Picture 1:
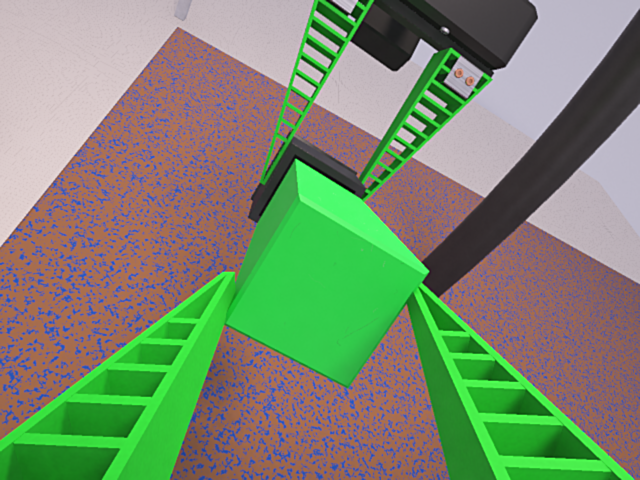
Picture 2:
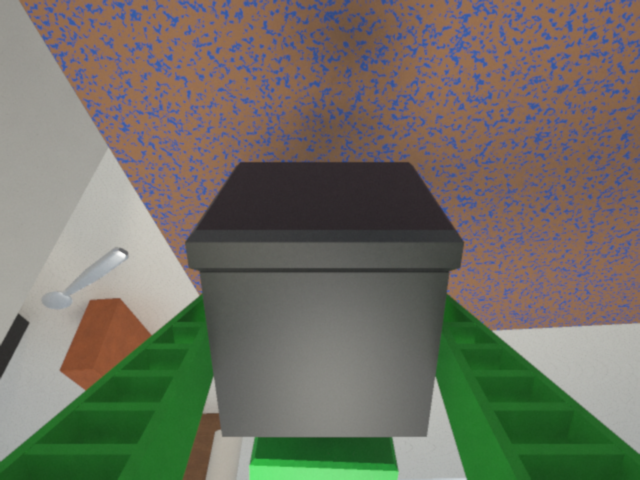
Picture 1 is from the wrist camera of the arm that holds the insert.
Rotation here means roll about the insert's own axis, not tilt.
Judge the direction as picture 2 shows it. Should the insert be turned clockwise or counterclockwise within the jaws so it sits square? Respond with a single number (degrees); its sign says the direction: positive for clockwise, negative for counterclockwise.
29
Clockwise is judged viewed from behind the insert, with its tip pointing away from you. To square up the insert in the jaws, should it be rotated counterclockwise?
yes
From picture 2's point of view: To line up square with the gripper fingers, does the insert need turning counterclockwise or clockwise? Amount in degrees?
clockwise, 29°
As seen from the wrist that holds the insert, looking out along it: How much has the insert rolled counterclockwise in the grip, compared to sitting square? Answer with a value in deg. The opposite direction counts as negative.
-29
